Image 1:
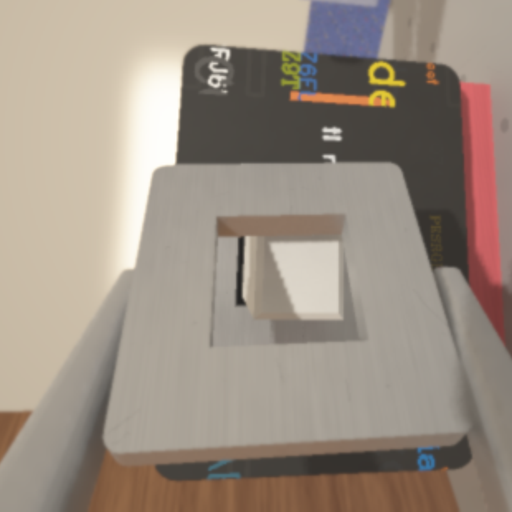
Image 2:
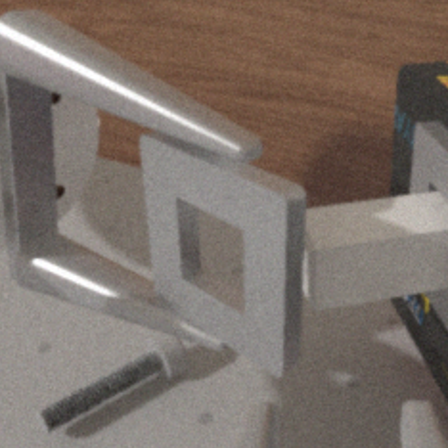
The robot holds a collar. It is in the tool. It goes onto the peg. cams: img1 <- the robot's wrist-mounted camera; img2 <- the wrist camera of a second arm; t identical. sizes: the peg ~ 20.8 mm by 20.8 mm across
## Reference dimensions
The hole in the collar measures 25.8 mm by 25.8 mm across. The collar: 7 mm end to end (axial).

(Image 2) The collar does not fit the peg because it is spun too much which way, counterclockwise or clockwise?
counterclockwise
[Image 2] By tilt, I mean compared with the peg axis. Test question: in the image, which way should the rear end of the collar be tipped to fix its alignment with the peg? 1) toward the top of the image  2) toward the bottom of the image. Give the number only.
1
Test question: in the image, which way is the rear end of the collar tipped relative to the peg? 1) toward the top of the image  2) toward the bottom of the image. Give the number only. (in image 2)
2
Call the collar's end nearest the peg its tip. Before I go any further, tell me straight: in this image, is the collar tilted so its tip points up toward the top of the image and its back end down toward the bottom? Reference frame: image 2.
Yes
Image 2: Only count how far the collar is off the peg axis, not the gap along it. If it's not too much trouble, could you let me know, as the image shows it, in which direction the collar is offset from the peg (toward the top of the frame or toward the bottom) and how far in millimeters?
Toward the top of the frame, 7 mm
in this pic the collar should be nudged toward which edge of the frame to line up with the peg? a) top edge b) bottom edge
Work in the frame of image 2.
b
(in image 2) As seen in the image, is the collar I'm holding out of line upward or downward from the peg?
upward
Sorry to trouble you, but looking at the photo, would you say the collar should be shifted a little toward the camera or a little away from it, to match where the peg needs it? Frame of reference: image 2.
away
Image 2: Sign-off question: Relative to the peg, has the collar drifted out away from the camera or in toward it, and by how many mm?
In toward the camera, 2 mm
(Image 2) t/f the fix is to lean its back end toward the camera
false
